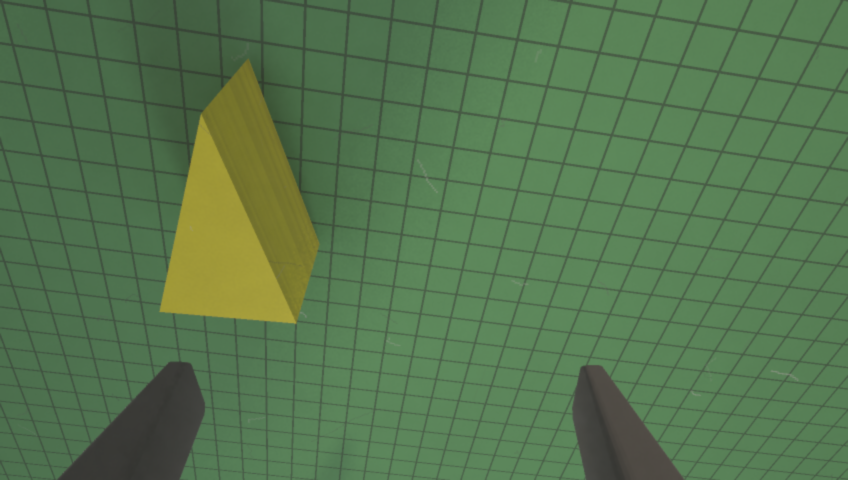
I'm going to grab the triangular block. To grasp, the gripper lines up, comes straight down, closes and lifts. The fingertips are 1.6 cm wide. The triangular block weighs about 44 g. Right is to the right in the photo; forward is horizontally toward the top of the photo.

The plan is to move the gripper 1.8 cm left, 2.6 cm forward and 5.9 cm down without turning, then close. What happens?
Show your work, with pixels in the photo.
Open fingertips: [183, 133] and [473, 133]
Their height above the table: 2.7 cm
Way in: clear.
The fingers overlap it by 1.3 cm from their tips.
Width at the pads: 1.3 cm
Once gripped, the pads press on it about 15° from head-on.
Weight: about 44 g
Center of mass: [241, 219], 3.1 cm horizontally from the middle of where it's gripped
The pads can hold that.
Answer: It's held firmly, and lifts cleanly.

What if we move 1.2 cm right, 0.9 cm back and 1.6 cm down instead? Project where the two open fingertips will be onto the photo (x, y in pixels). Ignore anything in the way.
[284, 355] and [610, 358]

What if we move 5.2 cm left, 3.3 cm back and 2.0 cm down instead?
[55, 404] and [339, 407]

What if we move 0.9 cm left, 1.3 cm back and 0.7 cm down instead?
[180, 399] and [518, 402]
